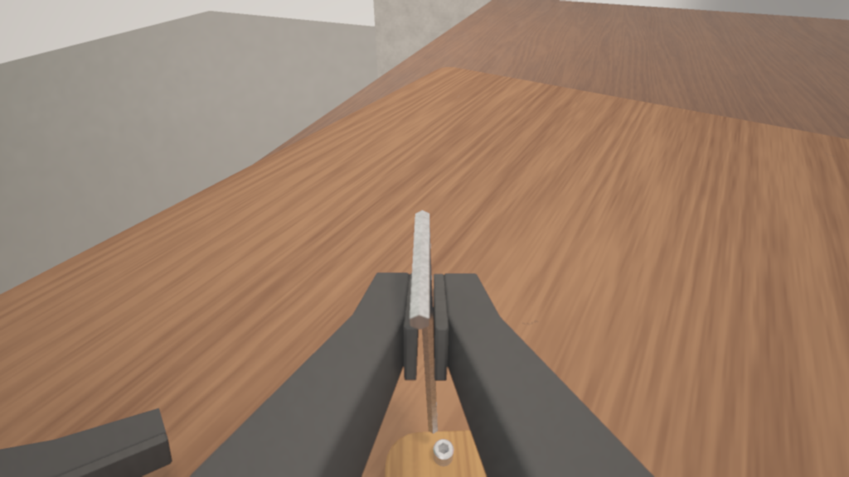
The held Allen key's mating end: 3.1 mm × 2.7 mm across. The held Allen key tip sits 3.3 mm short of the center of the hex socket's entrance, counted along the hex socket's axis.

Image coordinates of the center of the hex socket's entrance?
(443, 448)
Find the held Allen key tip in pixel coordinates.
(433, 429)
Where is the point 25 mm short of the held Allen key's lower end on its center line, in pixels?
(430, 376)
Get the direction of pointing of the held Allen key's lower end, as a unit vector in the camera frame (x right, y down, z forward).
[0.04, 0.80, 0.59]
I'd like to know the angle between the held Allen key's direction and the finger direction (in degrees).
70
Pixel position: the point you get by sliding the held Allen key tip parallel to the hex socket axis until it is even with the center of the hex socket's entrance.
(432, 434)
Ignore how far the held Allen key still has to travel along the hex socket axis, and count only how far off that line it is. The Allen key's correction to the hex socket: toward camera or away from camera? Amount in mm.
Toward camera, 3.8 mm.
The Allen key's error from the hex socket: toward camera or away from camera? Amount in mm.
Away from camera, 3.8 mm.
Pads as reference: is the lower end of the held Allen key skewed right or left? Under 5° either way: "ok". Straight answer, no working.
ok
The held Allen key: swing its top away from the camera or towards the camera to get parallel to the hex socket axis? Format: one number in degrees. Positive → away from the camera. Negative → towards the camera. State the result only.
-1
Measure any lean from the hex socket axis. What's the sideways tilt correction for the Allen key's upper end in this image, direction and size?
Right, 3°
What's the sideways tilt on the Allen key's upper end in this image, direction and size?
Left, 3°
